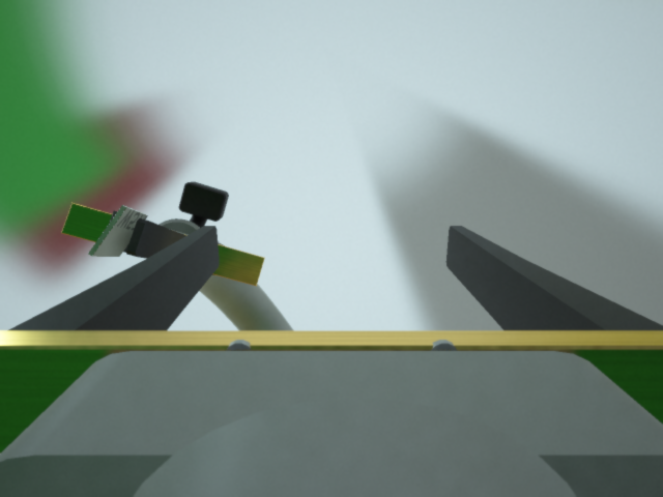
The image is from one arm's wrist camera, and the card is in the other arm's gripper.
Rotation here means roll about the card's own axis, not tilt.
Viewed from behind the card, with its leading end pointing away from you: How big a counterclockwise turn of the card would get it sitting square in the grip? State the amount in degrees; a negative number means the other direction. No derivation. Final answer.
-16
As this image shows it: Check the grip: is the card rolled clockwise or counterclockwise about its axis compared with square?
clockwise
